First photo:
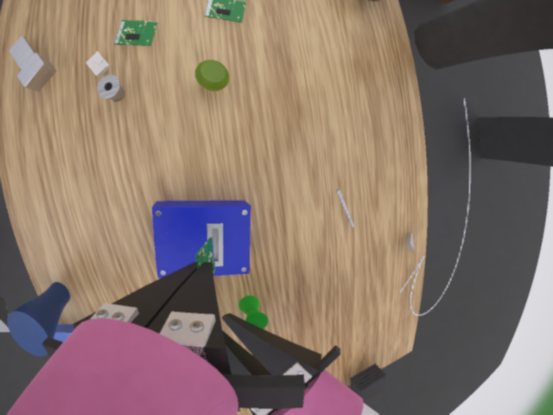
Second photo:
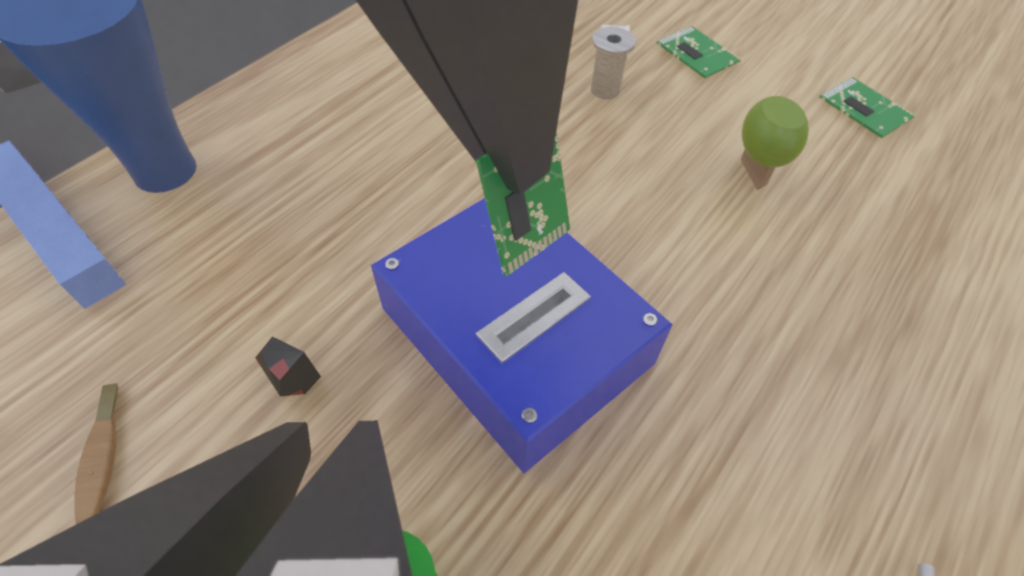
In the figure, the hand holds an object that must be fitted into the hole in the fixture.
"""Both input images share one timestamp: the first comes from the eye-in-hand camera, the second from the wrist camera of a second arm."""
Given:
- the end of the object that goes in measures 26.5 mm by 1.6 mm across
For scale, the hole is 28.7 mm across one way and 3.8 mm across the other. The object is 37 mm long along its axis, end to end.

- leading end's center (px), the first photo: (213, 253)
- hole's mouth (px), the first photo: (215, 245)
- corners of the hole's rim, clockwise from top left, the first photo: (212, 229), (217, 229), (218, 261), (213, 261)
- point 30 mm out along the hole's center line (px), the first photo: (219, 259)
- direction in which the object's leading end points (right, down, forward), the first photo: [0.00, -0.18, 0.98]
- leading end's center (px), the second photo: (537, 251)
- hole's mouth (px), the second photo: (534, 313)
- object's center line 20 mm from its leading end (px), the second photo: (527, 194)
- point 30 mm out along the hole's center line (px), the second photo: (540, 256)
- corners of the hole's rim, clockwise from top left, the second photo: (496, 334), (563, 286), (571, 294), (504, 342)
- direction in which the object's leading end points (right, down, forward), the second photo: [0.17, 0.74, 0.65]
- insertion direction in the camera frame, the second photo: [-0.02, 0.57, 0.82]
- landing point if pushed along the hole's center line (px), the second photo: (533, 300)
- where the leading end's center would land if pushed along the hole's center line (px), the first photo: (210, 242)
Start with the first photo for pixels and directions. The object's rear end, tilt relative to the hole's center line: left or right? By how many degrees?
left, 17 deg
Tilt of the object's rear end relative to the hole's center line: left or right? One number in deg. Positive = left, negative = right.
17
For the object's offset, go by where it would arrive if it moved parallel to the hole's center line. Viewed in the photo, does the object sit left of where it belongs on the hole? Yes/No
Yes
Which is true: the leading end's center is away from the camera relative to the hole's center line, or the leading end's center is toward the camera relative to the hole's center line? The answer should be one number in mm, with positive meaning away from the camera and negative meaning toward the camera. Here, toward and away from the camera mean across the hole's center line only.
-4
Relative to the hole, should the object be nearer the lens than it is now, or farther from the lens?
Farther
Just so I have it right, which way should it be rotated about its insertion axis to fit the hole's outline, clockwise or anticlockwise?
Clockwise
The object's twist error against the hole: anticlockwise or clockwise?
The twist error is anticlockwise.
